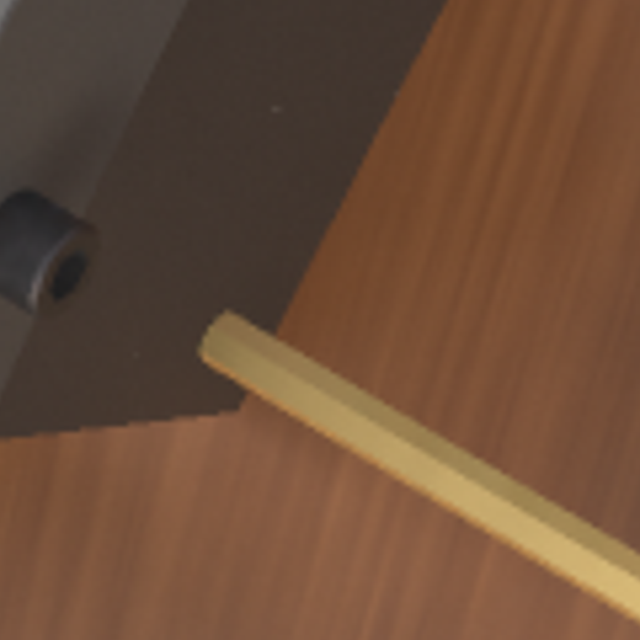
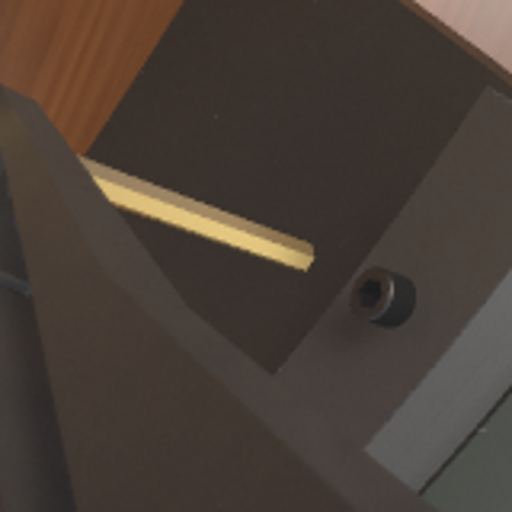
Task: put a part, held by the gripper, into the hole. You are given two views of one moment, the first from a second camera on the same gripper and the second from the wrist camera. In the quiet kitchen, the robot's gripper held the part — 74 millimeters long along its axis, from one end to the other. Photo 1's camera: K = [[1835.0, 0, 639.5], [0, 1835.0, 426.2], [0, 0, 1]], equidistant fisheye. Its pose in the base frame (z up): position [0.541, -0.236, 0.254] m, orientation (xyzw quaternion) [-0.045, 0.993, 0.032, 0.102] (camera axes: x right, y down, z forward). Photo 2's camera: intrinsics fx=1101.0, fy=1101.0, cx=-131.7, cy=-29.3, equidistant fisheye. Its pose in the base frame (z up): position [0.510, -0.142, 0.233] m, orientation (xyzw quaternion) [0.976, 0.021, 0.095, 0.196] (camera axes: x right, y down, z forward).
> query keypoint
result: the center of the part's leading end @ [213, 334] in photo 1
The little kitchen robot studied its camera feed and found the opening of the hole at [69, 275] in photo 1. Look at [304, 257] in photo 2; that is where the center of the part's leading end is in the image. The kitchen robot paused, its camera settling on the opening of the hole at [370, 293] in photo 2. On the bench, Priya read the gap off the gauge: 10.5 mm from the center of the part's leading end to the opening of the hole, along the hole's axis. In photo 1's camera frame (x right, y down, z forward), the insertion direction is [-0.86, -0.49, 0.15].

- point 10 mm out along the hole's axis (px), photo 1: [172, 338]
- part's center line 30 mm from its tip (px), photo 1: [547, 534]
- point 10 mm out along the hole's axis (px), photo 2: [328, 279]
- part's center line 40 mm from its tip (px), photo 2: [96, 180]
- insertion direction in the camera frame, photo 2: [0.86, 0.38, 0.33]
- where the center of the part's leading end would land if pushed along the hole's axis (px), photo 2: [348, 273]
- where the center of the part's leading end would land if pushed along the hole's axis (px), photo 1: [108, 270]
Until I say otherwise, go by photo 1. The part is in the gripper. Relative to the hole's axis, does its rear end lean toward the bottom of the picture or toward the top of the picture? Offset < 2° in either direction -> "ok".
ok
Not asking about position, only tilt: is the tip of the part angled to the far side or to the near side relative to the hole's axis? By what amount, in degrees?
0°
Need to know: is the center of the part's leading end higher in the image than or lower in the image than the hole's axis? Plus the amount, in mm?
higher, 2 mm
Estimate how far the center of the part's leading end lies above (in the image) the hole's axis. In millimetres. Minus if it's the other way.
2
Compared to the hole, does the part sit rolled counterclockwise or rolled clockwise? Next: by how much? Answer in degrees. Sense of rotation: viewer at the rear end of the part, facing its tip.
Unclear from this view: somewhere between 17° clockwise and 13° counterclockwise. I'd look again from closer, or from another side.
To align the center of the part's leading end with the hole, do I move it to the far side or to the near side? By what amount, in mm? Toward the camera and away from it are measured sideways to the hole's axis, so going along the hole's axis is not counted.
near side, 6 mm
